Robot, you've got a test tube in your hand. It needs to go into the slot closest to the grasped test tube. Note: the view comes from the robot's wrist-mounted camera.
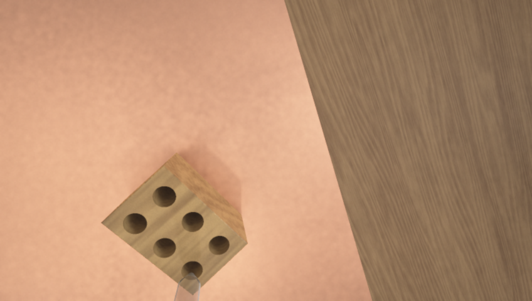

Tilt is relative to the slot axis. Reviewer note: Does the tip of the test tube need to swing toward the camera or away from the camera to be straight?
The tip needs to swing 4° toward the camera.
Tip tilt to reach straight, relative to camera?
4° toward the camera.
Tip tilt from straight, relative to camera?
4° away from the camera.
